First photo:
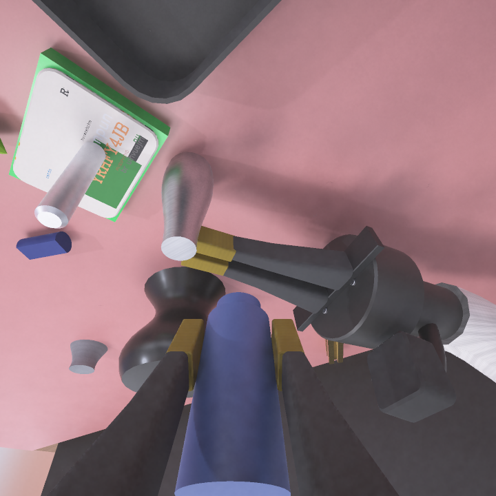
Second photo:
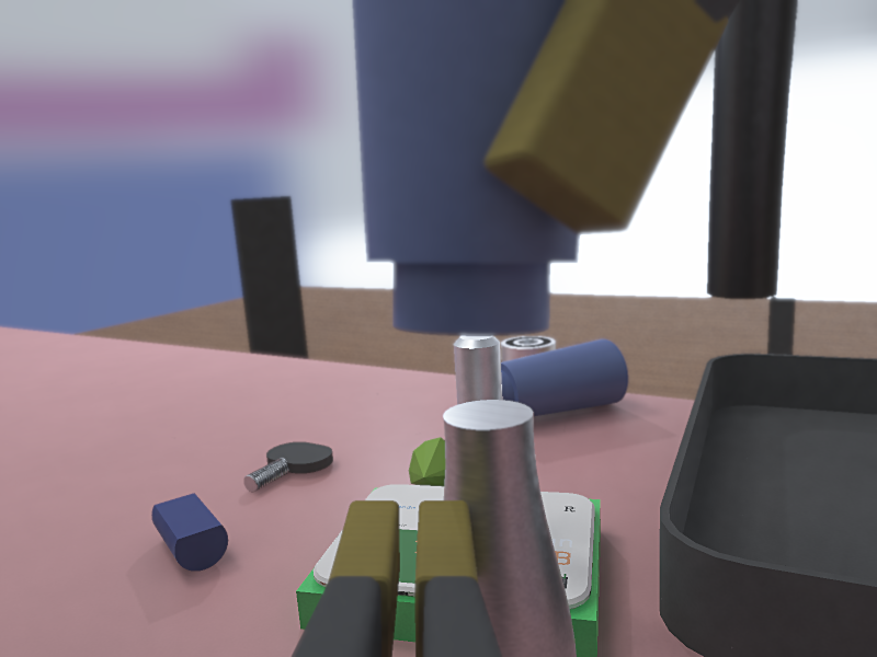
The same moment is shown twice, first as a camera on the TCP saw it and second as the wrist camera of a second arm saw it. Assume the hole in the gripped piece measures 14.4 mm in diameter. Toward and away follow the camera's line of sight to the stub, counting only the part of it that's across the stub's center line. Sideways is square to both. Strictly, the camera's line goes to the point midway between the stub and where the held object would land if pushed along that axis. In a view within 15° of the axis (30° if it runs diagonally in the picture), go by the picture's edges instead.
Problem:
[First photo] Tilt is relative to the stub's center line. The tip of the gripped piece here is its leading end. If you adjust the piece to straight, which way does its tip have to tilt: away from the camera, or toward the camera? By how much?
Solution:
Toward the camera, 4 degrees
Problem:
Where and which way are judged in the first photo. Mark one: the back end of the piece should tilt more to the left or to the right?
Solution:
right
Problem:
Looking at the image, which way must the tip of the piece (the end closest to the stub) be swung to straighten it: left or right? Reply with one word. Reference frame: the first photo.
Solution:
left
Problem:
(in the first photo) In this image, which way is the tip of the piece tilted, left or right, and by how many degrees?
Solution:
Right, 6 degrees
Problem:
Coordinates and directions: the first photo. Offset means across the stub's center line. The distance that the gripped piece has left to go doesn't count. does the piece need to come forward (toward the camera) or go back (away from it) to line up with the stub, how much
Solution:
forward, 10.4 mm
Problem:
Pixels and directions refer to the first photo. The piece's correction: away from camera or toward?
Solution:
Toward the camera.
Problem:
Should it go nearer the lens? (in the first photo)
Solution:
Yes
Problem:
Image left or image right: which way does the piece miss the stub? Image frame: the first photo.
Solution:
Image right
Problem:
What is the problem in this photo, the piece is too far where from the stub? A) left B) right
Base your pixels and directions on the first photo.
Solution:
B
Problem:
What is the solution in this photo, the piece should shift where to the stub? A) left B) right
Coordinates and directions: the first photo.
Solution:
A
